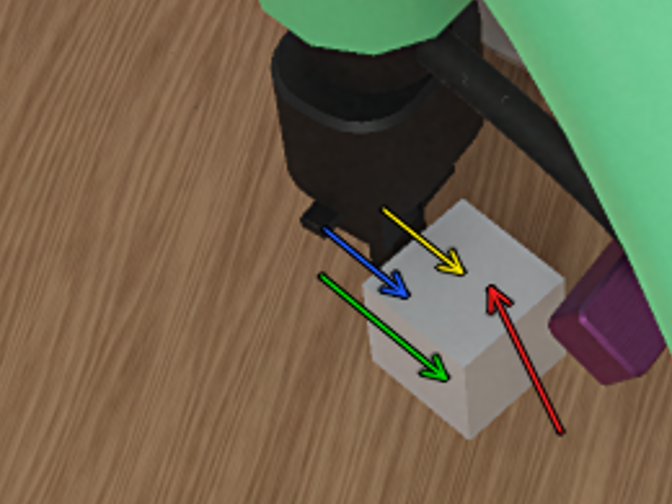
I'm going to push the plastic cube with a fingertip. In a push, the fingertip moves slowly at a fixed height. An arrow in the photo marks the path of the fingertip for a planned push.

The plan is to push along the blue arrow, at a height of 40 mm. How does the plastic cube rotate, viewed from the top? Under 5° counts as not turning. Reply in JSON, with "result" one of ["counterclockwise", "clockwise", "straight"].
{"result": "counterclockwise"}
